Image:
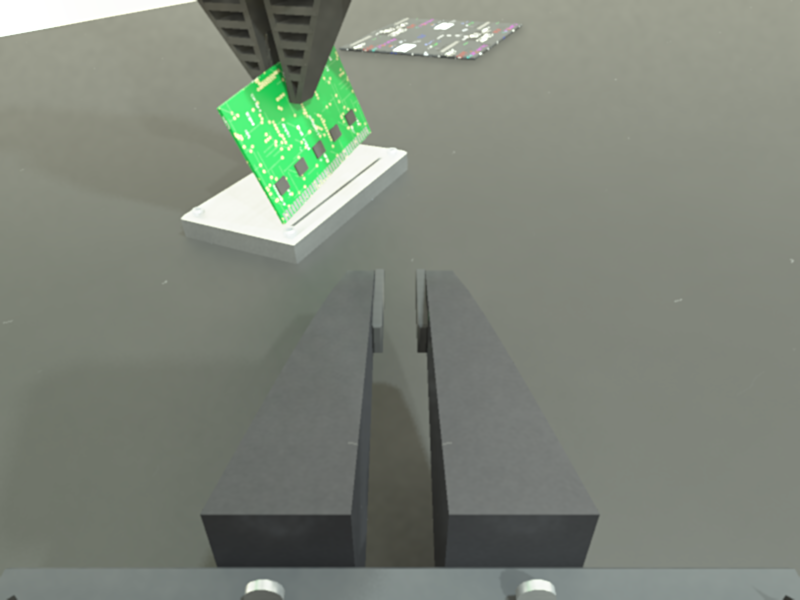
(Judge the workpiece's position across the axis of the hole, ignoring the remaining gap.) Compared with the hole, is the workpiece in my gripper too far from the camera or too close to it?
It's too close to the camera.
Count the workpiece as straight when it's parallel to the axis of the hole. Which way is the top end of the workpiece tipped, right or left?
It's tipped left.
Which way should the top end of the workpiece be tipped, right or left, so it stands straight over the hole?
It should be tipped right.
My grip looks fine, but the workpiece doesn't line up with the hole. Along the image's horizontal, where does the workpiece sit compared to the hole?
To the left of it.
